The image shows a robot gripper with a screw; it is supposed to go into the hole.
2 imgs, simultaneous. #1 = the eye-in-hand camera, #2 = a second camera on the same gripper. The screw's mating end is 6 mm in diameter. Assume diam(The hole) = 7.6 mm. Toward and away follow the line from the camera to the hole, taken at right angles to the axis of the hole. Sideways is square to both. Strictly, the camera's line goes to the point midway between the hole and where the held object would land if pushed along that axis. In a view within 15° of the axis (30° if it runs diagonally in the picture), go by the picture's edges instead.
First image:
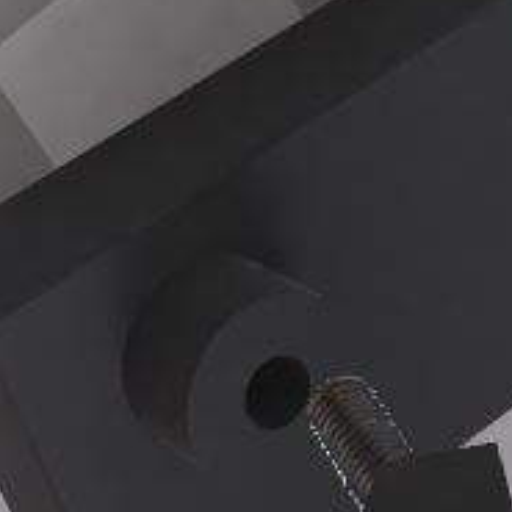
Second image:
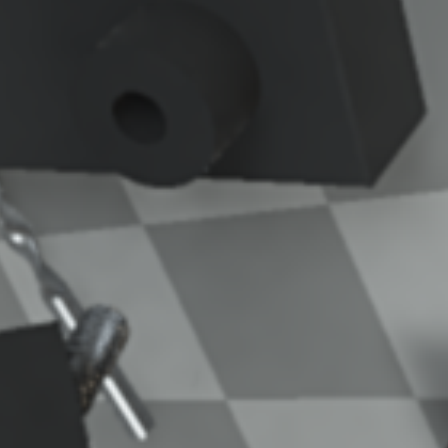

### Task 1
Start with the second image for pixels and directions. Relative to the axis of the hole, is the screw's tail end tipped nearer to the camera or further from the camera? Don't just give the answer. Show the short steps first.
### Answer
If it were straight, the screw would be seen about 49° from end-on
It's seen about 32° from end-on
Its tail end leans 49 - 32 = 17° nearer to the camera, so its tip points further from the camera
Answer: Nearer

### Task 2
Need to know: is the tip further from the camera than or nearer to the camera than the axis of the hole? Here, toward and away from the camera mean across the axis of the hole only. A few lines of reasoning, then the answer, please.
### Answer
The second image: tip at [105, 327], hole at [139, 118]
The first image: tip at [339, 403], hole at [277, 392]
Let g be the gap along the axis, d the offset away from the second image's camera, and s the offset to the right in the second image
s ≈ 13.5 mm
In the second image it looks 19.6 mm out along the axis: 0.68 g + 0.73 d - 0.04 s = 19.6
In the first image it looks -1.9 mm across the axis (down is positive): -0.98 d + 0.19 s = -1.9
Solving: g = 24.7 mm, d = 4.6 mm
Answer: Further
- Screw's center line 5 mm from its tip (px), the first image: [361, 439]
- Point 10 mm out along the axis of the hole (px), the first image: [336, 429]
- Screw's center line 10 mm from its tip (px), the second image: [80, 370]
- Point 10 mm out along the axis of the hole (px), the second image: [98, 158]
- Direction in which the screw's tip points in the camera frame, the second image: [0.40, -0.29, 0.87]
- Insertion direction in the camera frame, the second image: [0.60, -0.44, 0.67]
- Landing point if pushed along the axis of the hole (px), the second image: [203, 212]
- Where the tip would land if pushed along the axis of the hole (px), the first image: [188, 312]

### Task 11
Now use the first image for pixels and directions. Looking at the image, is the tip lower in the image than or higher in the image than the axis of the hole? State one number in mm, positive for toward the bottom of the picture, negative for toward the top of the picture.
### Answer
-2.1

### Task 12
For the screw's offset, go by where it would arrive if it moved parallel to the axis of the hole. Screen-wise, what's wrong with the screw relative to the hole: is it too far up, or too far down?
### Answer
It's too far up on the screen.
